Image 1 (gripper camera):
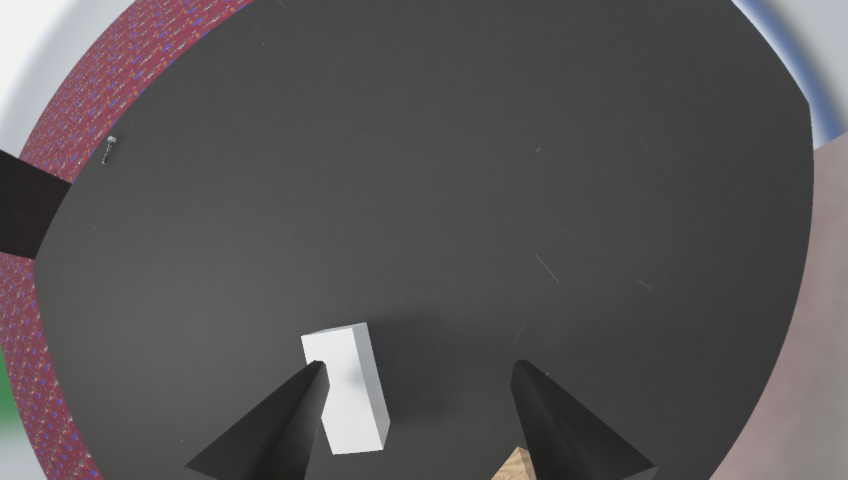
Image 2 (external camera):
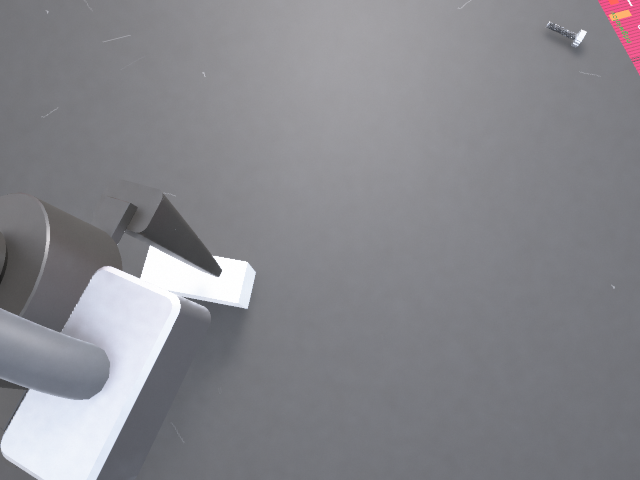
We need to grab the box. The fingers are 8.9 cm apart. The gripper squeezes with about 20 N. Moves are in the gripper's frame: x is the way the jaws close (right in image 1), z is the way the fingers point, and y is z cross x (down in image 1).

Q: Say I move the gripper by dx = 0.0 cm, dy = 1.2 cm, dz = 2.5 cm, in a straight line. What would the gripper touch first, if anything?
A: The box
